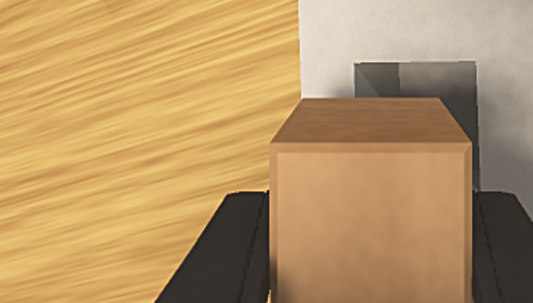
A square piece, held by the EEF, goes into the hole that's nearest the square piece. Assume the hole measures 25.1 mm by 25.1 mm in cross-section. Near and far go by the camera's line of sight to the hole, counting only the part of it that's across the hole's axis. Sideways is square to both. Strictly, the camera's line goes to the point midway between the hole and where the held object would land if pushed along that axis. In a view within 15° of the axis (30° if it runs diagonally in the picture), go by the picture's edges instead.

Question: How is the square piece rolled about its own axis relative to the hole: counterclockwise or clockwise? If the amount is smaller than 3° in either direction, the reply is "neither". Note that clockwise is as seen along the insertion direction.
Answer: neither
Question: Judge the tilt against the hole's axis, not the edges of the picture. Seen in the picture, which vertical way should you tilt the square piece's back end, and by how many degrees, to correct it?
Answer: Up, 9°
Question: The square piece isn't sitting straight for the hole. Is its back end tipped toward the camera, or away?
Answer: Toward
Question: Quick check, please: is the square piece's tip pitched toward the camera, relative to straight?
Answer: No
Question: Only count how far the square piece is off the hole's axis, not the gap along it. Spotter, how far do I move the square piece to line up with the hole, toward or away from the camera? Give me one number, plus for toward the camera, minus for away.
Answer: +6.2 mm
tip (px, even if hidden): (370, 164)
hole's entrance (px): (415, 126)
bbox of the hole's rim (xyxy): [353, 60, 480, 194]
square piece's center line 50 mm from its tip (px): (370, 234)
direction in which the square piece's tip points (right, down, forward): [0.00, -0.01, 1.00]
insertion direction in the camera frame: [0.38, -0.01, 0.93]
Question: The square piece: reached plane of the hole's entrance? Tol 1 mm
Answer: no
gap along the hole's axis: 12.4 mm
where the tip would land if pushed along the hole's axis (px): (394, 154)
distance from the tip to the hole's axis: 7.1 mm
